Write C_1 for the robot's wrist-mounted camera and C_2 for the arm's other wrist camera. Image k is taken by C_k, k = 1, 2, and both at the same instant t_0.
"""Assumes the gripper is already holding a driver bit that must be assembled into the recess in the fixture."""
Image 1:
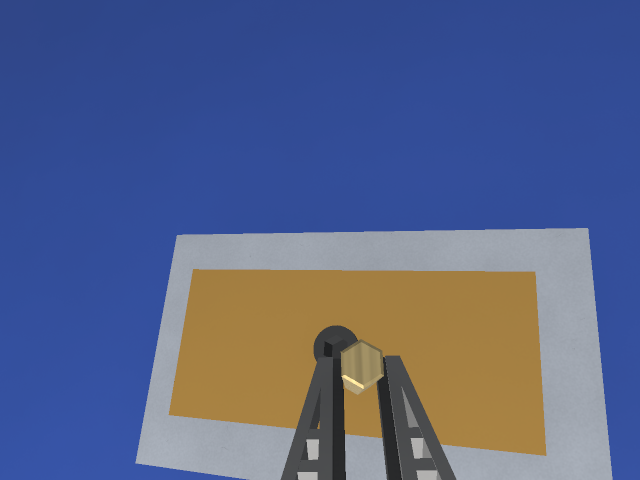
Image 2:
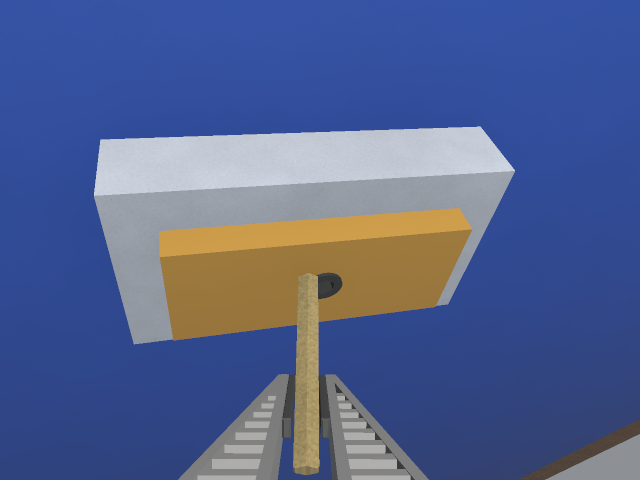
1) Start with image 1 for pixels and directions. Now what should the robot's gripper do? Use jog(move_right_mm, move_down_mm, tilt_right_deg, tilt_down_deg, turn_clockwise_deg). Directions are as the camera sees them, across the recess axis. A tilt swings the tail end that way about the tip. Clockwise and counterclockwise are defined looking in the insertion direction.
jog(-7.1, -9.9, -13, -1, 6)
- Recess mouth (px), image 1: x=335, y=348
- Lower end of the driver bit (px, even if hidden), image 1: x=357, y=380
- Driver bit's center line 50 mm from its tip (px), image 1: x=360, y=370
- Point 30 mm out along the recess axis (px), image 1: x=306, y=335
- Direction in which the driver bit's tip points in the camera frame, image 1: [0.07, 0.32, 0.94]
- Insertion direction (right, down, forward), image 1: [0.28, 0.33, 0.90]
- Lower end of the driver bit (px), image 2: x=308, y=279
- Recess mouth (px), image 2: x=324, y=287
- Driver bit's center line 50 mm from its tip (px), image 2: x=306, y=407
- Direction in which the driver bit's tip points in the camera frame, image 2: [0.00, -0.71, 0.70]
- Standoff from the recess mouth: 2.2 mm
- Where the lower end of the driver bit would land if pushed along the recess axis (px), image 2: x=307, y=274
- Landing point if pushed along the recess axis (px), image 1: x=358, y=380
